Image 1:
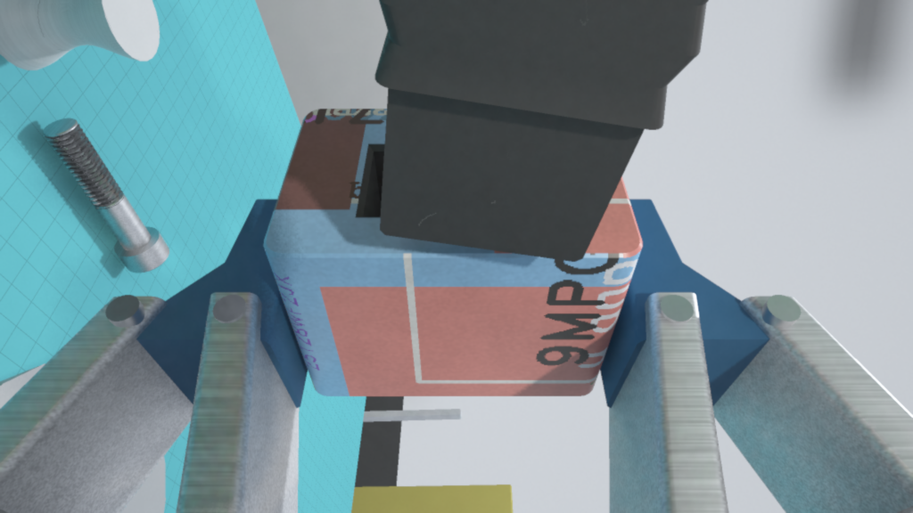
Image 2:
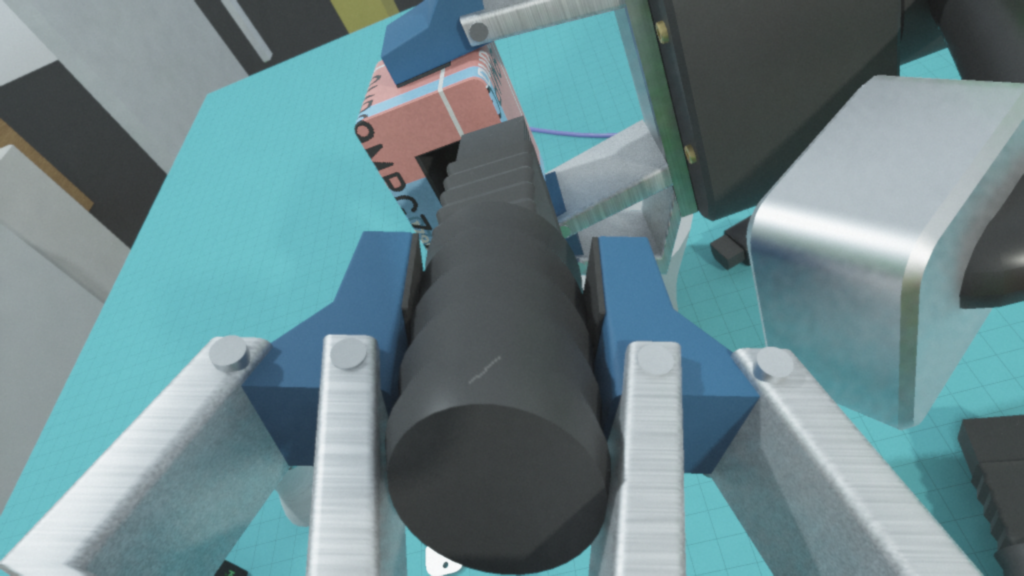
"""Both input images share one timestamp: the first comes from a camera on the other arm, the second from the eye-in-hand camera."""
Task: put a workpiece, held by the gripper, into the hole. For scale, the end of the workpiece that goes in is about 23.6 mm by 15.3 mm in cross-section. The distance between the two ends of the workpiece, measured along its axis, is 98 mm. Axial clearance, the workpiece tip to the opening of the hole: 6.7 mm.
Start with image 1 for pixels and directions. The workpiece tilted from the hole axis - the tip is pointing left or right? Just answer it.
Left
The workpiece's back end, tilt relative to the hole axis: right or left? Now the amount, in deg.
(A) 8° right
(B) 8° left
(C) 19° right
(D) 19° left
A
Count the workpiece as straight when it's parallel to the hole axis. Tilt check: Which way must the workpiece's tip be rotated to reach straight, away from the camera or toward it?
The tip must be rotated 2° toward the camera.
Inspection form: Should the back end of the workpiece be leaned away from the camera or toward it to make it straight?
The back end should be leaned 2° away from the camera.
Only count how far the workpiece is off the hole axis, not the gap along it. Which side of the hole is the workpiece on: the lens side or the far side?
the lens side
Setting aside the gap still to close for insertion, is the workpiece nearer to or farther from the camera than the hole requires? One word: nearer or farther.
nearer
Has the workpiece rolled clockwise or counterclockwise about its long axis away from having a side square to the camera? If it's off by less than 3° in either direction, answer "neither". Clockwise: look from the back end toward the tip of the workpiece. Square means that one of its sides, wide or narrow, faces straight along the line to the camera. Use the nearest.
Counterclockwise
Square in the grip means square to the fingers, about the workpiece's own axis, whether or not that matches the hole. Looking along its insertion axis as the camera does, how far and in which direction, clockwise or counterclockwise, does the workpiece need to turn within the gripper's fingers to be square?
It needs to turn 19° clockwise in the fingers.
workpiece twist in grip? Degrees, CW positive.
-19°
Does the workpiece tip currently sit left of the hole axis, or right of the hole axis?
Right
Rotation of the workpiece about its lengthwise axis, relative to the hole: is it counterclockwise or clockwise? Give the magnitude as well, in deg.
Clockwise, 3°
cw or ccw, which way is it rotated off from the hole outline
cw
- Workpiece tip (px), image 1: [482, 205]
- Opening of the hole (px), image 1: [447, 178]
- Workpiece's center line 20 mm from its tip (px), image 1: [518, 60]
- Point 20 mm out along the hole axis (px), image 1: [445, 52]
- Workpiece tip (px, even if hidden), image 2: [508, 168]
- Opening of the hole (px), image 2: [466, 185]
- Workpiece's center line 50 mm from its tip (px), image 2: [505, 277]
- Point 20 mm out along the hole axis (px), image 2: [462, 231]
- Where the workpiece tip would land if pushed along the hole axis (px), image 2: [507, 154]
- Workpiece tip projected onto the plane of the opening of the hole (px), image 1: [480, 243]
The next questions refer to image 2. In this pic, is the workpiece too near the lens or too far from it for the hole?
Too near
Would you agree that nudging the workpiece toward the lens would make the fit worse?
Yes
